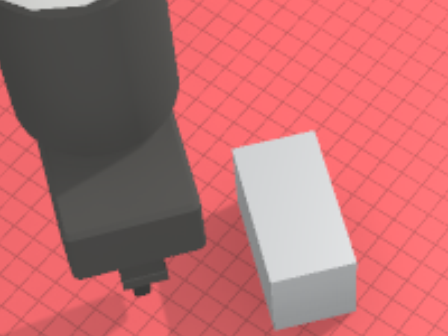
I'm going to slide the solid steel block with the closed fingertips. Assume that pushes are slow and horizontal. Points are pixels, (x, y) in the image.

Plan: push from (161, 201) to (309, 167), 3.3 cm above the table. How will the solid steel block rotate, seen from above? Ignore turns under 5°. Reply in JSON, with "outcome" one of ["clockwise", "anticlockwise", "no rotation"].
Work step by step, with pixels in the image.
In the image, it goes mostly right.
The center of mass is at (294, 230). Projected to the push's height, it's at (293, 213).
The push's line passes above the center of mass.
Pushing right, above the center of mass, turns it clockwise.
Answer: {"outcome": "clockwise"}
